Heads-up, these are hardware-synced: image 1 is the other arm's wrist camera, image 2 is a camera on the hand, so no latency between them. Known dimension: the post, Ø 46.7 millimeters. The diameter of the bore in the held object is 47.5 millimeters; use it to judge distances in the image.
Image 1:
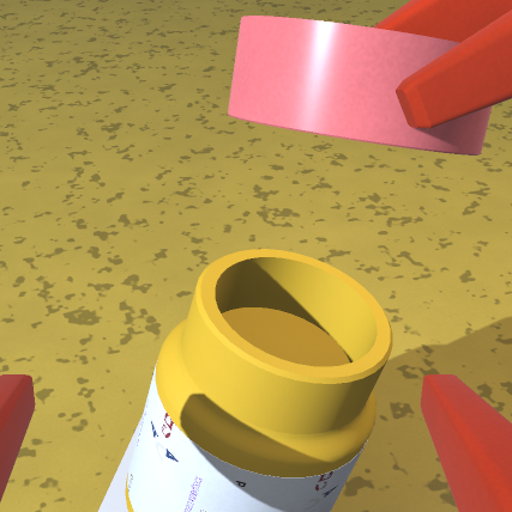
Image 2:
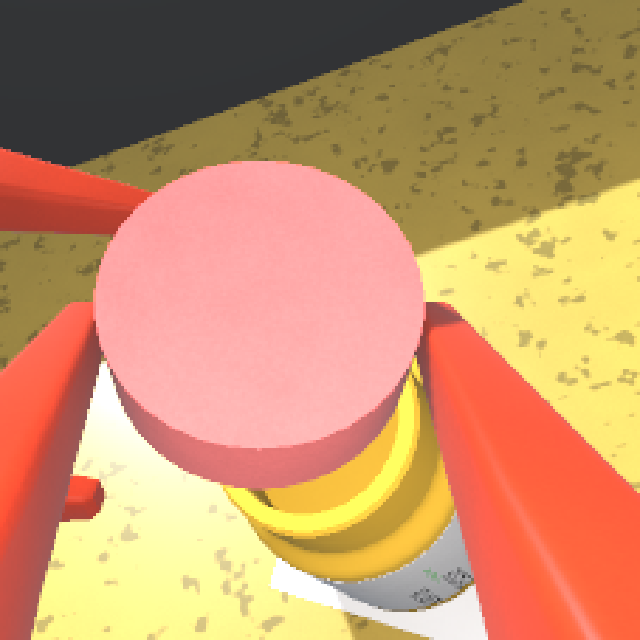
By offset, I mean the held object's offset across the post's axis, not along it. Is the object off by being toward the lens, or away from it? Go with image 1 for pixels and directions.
Away from the lens, 6.0 mm.
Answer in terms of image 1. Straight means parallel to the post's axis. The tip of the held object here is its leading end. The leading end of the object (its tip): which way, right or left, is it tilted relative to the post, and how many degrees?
Right, 10.6°
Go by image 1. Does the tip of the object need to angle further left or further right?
Further left
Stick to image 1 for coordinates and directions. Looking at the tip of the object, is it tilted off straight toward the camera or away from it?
Toward
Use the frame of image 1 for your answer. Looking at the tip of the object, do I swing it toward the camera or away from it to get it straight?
Away
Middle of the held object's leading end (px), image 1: (352, 134)
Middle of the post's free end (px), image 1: (296, 308)
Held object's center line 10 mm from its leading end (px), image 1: (362, 82)
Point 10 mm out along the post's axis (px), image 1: (310, 273)
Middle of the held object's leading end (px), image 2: (259, 345)
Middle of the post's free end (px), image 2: (309, 422)
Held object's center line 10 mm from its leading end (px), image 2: (259, 317)
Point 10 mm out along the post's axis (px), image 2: (291, 407)
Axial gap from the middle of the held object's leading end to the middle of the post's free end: 40.8 mm
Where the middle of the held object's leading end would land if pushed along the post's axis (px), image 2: (338, 419)
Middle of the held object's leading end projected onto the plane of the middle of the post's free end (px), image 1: (293, 291)
